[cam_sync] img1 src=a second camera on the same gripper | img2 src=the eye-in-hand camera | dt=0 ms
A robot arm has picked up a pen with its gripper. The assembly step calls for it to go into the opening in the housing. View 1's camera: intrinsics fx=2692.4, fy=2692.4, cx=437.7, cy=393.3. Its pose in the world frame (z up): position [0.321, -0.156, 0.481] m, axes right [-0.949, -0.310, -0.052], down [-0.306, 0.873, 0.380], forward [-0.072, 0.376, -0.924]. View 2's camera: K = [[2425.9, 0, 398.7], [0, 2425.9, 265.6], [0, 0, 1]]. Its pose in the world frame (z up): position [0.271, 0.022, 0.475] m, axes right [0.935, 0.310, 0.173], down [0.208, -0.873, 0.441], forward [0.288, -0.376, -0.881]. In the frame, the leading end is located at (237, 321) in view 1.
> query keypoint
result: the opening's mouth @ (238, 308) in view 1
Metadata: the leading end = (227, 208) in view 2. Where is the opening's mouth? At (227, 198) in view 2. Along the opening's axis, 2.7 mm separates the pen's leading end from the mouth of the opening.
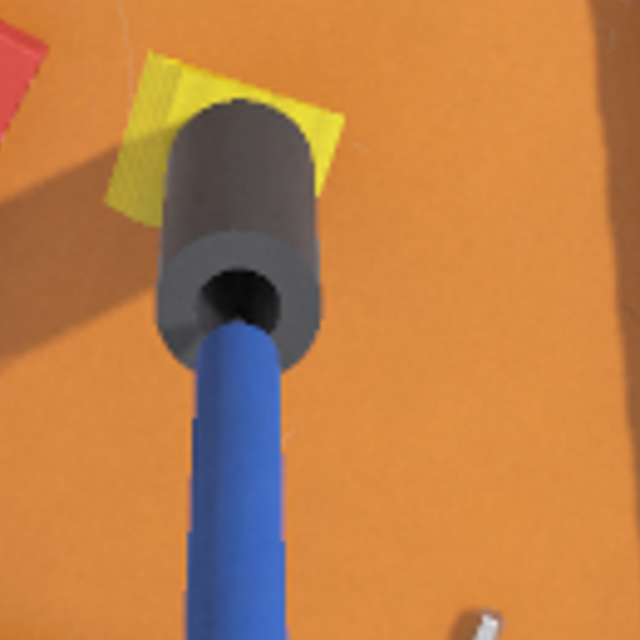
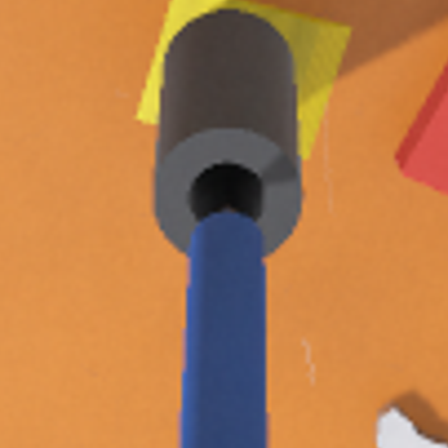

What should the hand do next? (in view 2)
It's lined up and straight, so guide it straight in.
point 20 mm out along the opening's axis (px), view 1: (236, 402)
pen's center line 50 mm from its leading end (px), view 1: (235, 594)
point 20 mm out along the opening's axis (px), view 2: (226, 284)
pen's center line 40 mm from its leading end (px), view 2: (224, 401)
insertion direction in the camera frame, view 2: [-0.06, -0.41, 0.91]
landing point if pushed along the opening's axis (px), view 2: (228, 197)
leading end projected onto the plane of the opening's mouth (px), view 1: (237, 309)
